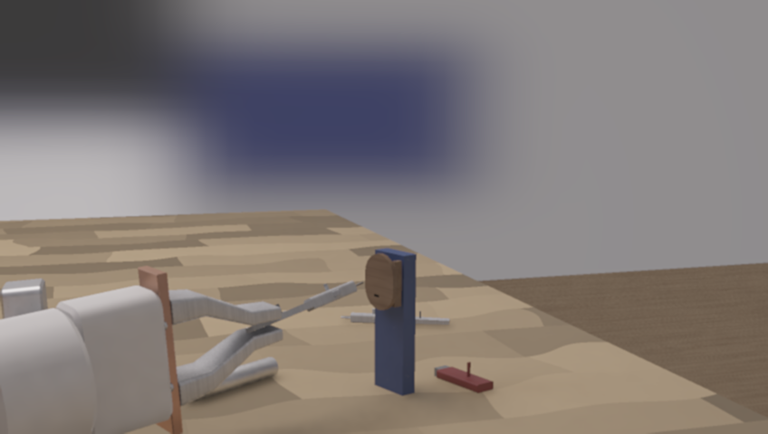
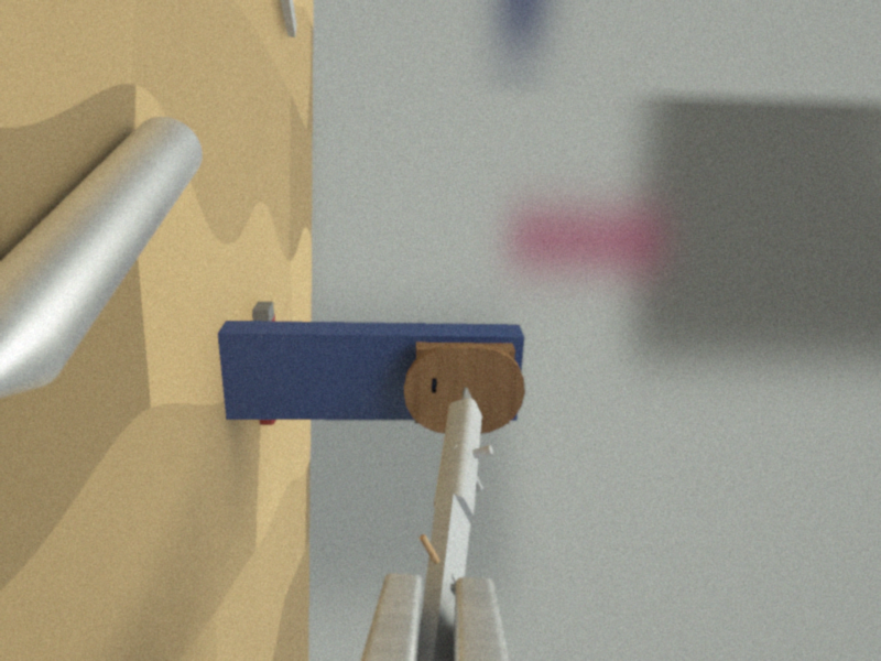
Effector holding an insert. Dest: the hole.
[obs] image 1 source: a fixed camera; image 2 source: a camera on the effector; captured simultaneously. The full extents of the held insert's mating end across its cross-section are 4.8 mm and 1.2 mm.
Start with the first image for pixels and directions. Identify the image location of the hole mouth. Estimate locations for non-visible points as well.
[376, 295]
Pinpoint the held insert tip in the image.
[361, 283]
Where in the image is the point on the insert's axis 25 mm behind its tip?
[333, 295]
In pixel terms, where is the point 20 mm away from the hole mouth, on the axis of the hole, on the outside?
[351, 299]
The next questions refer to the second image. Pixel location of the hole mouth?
[434, 385]
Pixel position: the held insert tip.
[467, 393]
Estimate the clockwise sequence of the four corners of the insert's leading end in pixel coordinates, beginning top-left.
[462, 387], [466, 386], [472, 399], [468, 400]
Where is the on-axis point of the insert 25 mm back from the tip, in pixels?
[460, 451]
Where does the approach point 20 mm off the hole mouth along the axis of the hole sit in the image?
[437, 419]
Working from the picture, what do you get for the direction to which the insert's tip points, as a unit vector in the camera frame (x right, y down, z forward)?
[0.11, -0.50, 0.86]
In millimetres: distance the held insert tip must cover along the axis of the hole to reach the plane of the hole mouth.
10 mm
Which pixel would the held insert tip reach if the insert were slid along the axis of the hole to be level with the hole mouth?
[464, 377]
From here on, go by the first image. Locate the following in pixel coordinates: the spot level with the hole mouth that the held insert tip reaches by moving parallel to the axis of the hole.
[373, 281]
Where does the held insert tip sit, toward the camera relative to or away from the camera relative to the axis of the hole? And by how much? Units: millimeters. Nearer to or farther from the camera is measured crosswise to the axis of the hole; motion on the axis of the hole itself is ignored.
0 mm
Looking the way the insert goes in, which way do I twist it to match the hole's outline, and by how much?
Clockwise, 25°
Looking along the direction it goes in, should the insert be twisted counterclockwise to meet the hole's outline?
No.
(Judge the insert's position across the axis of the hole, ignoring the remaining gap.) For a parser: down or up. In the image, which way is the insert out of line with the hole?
up
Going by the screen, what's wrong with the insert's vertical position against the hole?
It's high
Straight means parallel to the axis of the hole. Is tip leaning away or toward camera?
away
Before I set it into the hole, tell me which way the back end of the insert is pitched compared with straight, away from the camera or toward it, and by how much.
Toward the camera by 5°
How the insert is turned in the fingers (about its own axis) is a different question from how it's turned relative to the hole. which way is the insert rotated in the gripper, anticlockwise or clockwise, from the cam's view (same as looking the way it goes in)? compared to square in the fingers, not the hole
anticlockwise
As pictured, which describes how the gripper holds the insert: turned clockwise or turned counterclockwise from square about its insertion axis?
It's held turned counterclockwise from square.
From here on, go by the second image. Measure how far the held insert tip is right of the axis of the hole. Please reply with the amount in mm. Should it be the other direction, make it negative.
9
